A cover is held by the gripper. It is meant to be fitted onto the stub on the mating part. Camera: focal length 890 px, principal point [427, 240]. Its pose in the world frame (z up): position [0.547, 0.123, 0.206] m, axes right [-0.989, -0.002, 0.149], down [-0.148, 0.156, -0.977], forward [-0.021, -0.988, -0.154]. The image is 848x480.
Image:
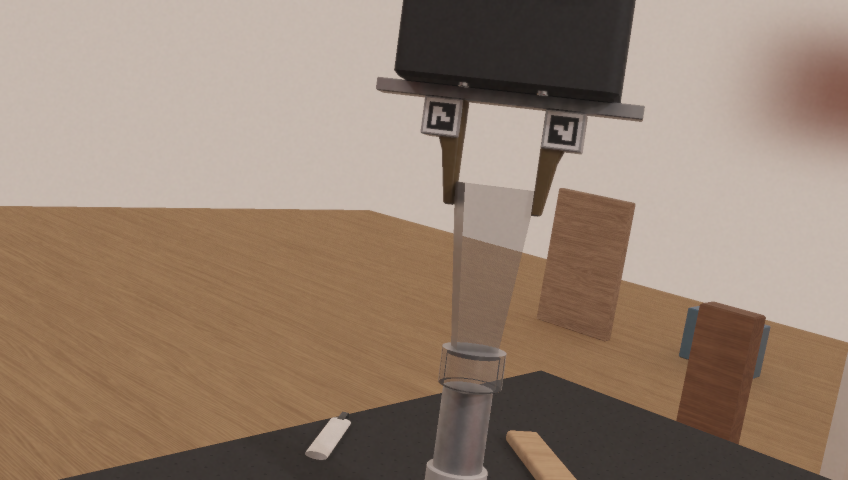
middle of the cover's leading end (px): [469, 385]
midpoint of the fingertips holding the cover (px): [492, 210]

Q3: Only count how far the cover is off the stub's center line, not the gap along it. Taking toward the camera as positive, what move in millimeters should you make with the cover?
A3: -5.9 mm
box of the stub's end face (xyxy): [443, 381, 493, 395]
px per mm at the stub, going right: 2.2

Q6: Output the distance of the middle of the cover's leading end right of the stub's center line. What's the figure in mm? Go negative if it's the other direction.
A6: 0.5

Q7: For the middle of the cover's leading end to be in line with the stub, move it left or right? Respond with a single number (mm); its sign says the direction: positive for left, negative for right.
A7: 0.5
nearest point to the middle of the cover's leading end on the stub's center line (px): [468, 382]

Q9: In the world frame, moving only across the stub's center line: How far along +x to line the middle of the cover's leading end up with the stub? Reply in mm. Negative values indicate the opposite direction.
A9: 0.0

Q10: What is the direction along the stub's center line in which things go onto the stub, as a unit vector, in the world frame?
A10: [-0.02, 0.08, -1.00]
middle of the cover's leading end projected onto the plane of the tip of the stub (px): [468, 391]
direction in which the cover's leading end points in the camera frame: [-0.12, 0.99, 0.07]
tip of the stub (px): [468, 388]
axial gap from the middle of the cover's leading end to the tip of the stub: 2.8 mm

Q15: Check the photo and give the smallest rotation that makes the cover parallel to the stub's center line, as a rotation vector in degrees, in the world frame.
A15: [0, 0, 0]
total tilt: 0.5 degrees
